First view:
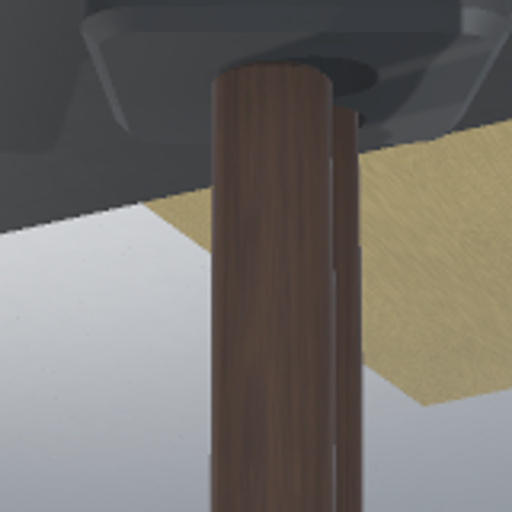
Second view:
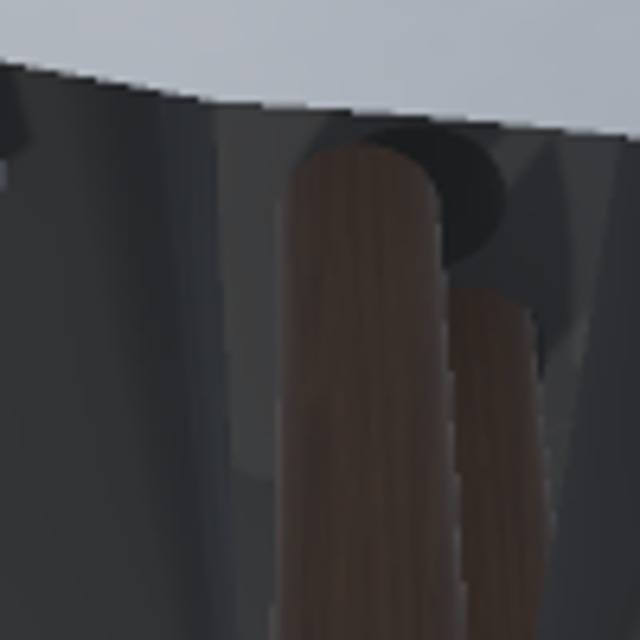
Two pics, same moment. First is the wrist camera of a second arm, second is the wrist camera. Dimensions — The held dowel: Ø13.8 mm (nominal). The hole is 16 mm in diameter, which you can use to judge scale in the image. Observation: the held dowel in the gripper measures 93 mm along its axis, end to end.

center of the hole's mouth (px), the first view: (312, 78)
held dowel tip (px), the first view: (271, 77)
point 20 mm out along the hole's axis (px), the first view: (314, 246)
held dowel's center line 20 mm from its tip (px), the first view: (272, 246)
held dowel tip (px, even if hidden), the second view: (359, 202)
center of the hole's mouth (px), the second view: (415, 199)
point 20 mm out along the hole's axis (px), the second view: (423, 338)
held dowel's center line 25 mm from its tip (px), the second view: (363, 379)
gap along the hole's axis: 0.2 mm
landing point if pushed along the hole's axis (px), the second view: (358, 201)
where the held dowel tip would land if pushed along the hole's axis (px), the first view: (271, 76)

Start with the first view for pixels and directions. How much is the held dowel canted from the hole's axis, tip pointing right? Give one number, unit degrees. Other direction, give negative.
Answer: 0

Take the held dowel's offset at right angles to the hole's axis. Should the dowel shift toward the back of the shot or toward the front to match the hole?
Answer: Toward the back
